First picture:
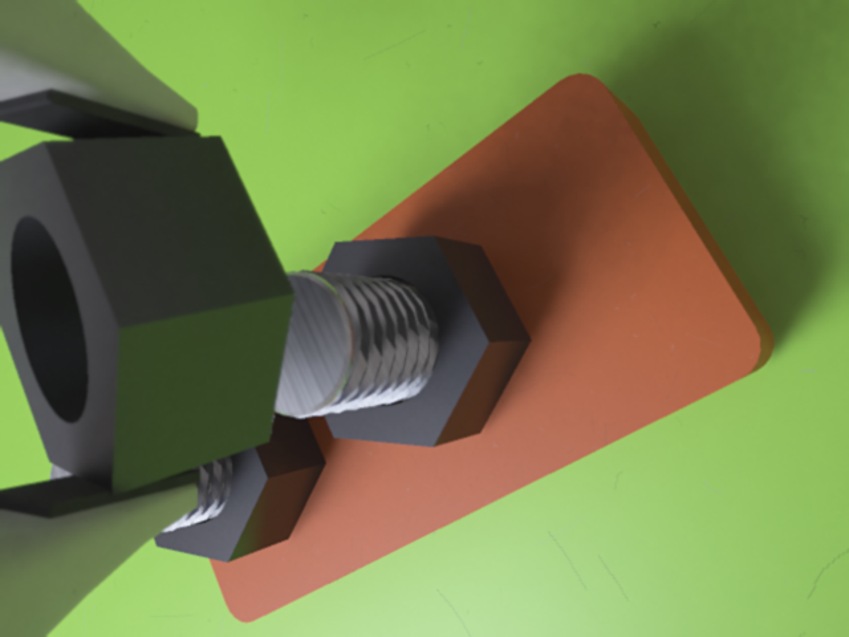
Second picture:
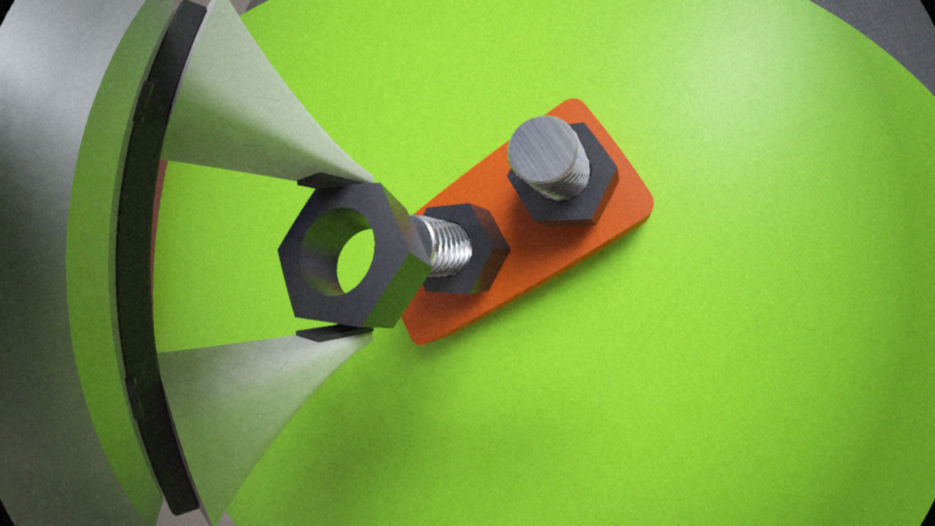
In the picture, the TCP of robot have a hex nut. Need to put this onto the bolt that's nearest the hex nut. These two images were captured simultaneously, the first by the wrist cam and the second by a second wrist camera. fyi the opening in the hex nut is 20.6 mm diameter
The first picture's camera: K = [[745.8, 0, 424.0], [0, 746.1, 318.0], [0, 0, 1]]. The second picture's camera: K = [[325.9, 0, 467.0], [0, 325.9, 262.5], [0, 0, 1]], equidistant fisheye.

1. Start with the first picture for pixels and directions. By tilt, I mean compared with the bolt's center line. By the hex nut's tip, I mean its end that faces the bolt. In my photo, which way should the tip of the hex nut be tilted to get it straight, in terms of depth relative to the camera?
Away from the camera
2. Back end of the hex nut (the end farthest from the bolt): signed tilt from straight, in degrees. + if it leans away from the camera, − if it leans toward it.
17°
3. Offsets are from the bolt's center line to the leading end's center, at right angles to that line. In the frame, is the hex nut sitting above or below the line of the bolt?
Above
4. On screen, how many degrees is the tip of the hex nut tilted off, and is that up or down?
11°, up
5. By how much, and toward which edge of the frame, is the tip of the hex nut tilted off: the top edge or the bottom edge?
11° toward the top edge
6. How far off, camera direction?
1.1 mm too close to the camera.
